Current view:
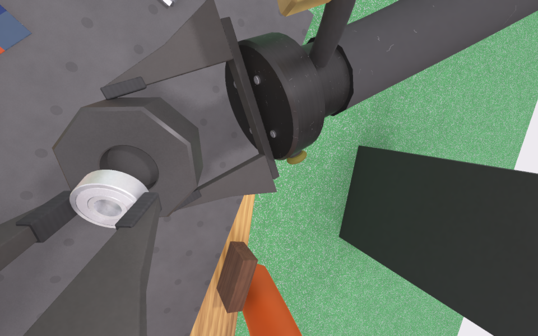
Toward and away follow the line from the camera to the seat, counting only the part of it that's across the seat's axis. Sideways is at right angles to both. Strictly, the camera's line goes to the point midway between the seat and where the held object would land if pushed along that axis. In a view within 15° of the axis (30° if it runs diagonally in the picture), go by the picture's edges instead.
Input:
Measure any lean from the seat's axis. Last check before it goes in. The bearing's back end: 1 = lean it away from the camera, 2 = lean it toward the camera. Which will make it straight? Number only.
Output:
2

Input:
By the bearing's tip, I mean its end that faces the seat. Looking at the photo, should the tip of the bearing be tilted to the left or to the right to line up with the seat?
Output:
To the right.

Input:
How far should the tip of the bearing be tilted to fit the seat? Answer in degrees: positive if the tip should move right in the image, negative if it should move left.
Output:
+6.7°

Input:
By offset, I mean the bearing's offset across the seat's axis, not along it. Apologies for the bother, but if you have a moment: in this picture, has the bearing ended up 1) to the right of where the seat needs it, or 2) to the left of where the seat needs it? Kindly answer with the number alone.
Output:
1
